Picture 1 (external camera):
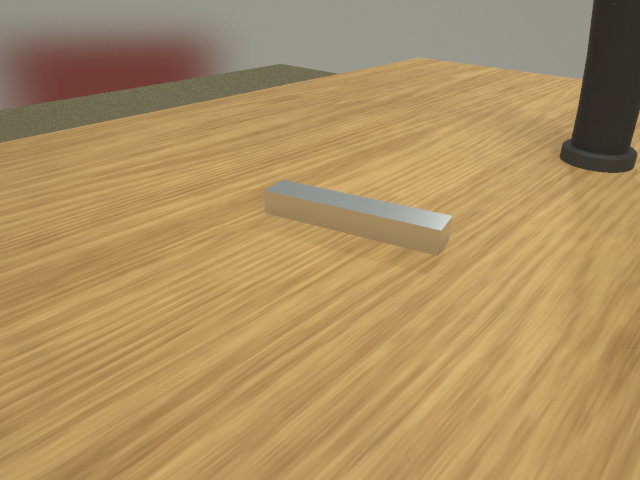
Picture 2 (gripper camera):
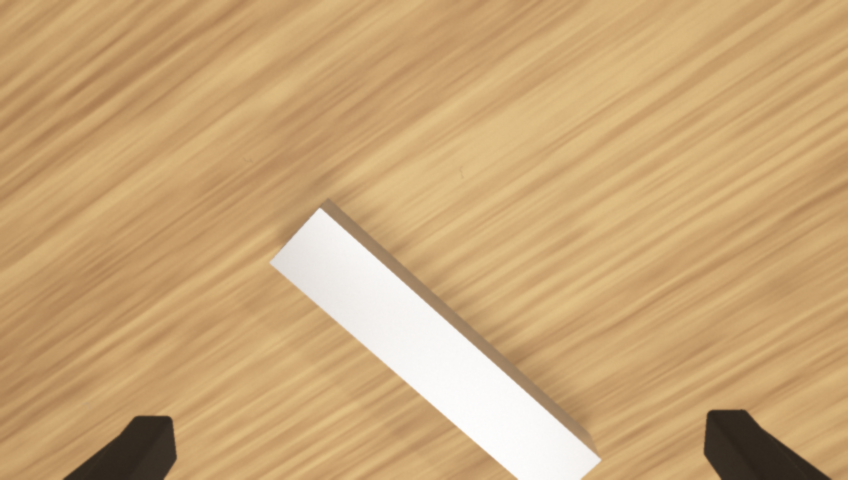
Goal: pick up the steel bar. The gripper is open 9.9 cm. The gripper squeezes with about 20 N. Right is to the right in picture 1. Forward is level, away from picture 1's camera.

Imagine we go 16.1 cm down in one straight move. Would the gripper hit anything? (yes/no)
no
